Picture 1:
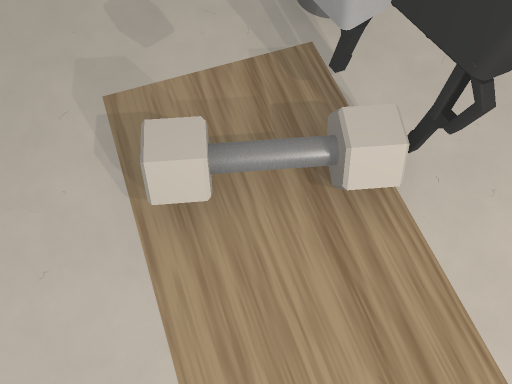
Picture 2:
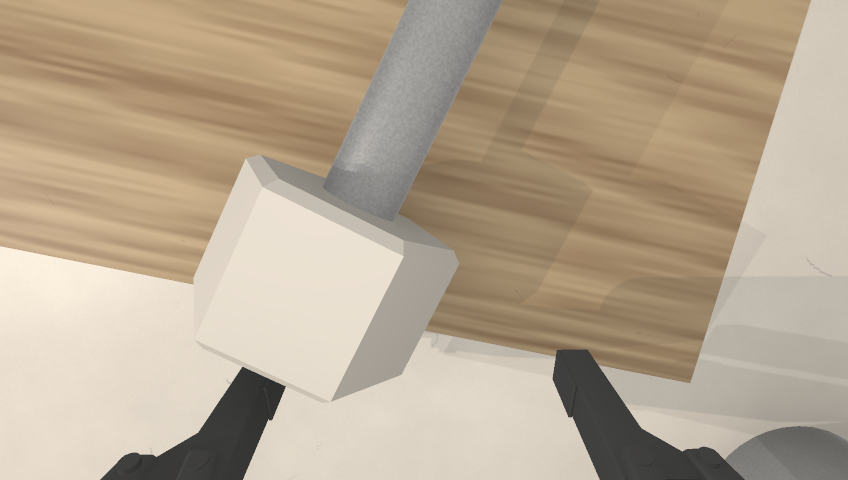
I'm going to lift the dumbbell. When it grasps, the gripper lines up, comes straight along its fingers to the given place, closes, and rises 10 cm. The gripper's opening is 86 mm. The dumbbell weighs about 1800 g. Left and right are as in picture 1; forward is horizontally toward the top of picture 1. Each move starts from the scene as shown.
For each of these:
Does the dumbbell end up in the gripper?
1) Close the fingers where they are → No
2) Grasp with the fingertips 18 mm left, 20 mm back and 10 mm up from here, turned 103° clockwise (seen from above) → No
